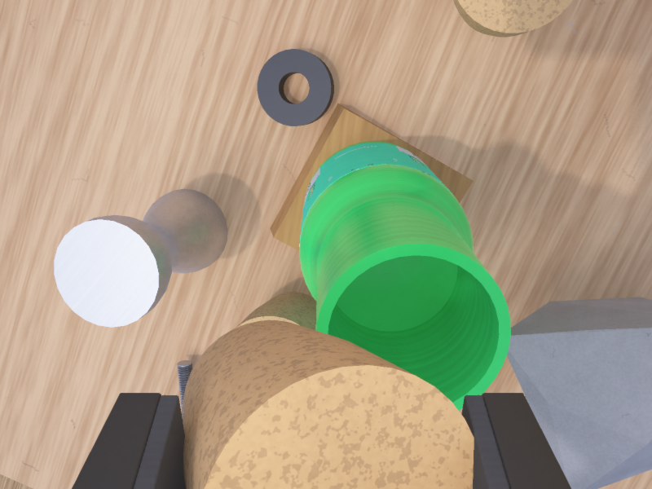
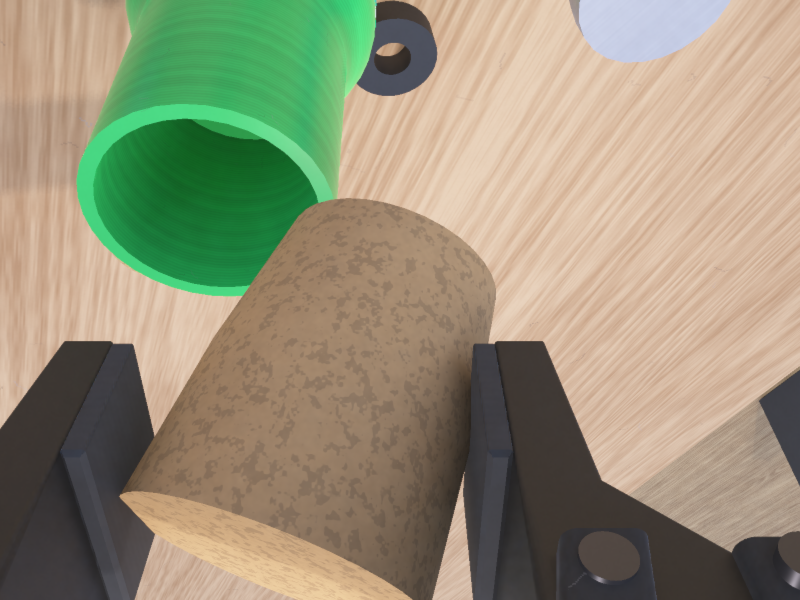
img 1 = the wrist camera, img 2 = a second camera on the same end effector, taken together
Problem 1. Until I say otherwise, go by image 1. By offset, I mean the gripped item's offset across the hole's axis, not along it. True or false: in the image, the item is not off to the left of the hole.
False

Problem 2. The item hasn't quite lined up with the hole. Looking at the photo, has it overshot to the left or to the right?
It has overshot to the left.

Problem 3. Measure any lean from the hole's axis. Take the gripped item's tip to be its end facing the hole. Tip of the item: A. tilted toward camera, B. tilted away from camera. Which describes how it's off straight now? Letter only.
B

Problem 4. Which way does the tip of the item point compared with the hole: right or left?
Left

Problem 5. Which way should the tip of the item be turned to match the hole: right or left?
Right

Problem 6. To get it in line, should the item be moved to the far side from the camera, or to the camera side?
To the camera side, 2.4 mm.

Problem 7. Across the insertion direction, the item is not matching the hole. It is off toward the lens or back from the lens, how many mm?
Back from the lens, 2.4 mm.

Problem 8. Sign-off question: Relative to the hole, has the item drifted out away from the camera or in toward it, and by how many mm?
Out away from the camera, 2.4 mm
